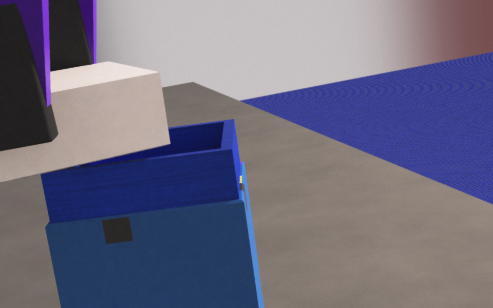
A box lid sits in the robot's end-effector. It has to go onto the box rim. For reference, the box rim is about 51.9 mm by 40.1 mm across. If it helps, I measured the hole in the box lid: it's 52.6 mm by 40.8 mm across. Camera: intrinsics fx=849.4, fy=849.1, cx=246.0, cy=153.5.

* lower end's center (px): [48, 153]
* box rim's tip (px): [144, 144]
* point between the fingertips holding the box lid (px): [46, 118]
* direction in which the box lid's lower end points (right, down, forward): [0.12, 0.96, 0.24]
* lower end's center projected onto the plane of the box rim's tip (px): [50, 164]
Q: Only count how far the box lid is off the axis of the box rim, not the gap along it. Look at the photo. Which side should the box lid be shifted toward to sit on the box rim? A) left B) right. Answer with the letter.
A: B
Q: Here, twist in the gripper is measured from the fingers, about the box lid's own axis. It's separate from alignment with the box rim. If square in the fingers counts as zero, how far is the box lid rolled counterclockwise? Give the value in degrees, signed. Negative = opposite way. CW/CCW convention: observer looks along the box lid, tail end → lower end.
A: 27
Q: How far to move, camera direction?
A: 5 mm away from the camera.
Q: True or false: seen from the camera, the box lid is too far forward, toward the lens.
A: True
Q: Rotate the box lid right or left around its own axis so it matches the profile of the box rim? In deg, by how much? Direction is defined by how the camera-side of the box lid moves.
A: 27 degrees left
